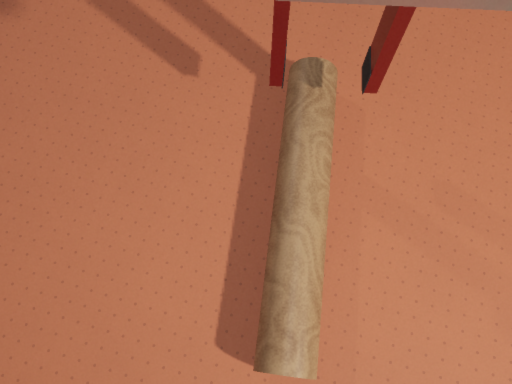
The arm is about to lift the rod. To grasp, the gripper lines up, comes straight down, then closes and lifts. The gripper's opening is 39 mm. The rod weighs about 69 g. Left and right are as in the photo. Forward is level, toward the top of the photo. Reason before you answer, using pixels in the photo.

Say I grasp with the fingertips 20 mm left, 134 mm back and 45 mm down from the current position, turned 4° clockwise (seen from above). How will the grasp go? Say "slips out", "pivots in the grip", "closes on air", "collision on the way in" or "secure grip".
Open fingertips: (243, 358) and (323, 372)
Their height above the table: 7 mm
Way in: clear.
The fingers overlap it by 23 mm from their tips.
Width at the pads: 29 mm
Once gripped, the pads press on it head-on.
Weight: about 69 g
Center of mass: (300, 203), 82 mm horizontally from the middle of where it's gripped
The pads can hold that.
Answer: secure grip
